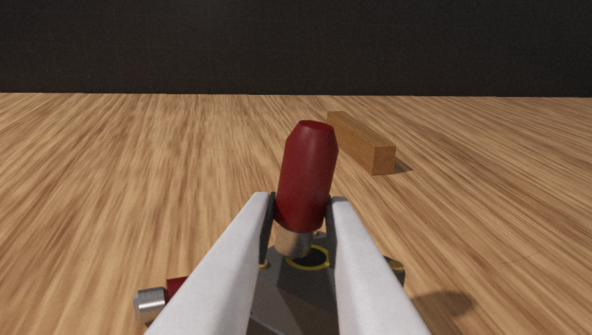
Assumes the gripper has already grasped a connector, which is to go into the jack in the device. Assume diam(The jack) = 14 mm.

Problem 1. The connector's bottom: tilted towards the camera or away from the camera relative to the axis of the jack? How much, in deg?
Towards, 1 deg
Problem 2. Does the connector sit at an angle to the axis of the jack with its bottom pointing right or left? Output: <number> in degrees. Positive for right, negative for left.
-7
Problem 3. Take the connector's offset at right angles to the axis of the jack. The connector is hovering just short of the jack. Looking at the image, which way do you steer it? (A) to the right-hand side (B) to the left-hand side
A
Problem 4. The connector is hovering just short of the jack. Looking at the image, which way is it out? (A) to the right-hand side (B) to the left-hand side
B
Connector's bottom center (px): x=291, y=252
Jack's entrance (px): x=308, y=256
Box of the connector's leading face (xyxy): [278, 245, 303, 259]
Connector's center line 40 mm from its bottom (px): x=311, y=152
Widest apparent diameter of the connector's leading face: 25 px
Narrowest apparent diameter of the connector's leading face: 13 px
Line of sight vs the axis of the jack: 58 deg
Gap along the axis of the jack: 1.8 mm
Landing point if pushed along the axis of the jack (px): x=291, y=256
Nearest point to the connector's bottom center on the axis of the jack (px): x=308, y=252
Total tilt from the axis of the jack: 7 deg
